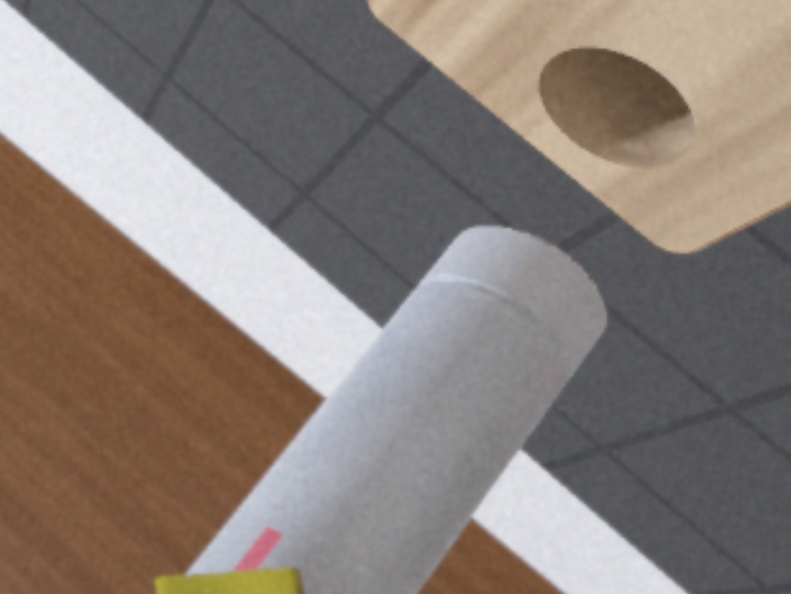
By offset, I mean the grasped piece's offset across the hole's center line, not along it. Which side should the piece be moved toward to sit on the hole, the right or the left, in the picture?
left
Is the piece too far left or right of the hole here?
right
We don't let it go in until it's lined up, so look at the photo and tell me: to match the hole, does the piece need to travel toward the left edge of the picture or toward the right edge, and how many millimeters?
Toward the left edge, 4.0 mm
